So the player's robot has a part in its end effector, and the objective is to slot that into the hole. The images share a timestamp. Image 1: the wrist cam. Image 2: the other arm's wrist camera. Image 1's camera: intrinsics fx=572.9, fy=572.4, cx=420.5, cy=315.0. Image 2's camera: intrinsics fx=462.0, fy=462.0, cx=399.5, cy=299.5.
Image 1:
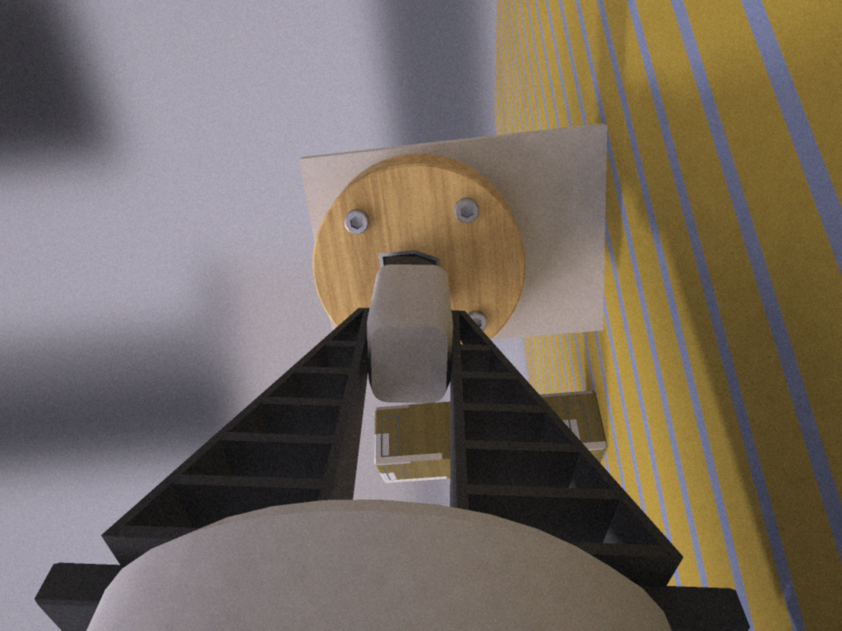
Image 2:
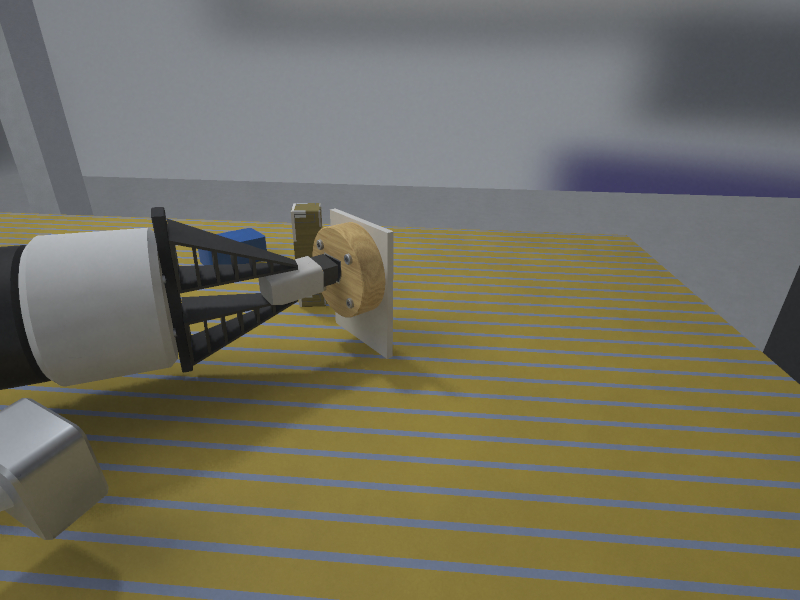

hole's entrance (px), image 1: [412, 284]
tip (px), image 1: [412, 286]
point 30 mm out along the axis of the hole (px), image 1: [406, 331]
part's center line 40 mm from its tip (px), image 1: [409, 356]
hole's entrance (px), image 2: [332, 268]
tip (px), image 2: [331, 269]
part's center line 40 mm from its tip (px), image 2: [272, 286]
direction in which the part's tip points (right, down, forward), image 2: [0.78, -0.29, 0.55]
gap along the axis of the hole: 1.4 mm
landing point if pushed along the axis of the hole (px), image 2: [332, 268]
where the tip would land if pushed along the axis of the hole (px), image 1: [412, 284]

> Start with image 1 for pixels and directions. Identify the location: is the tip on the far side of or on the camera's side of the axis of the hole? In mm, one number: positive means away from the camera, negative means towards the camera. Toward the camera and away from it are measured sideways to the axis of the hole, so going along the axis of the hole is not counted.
0.0

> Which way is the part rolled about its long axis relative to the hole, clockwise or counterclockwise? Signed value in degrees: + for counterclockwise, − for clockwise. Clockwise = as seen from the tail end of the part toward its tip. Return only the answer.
-7.4

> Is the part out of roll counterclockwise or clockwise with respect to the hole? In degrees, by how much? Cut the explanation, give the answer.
clockwise, 7.4 degrees

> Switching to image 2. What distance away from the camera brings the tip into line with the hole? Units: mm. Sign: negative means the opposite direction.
0.0

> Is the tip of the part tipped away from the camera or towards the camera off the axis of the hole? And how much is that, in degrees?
towards, 1.2 degrees
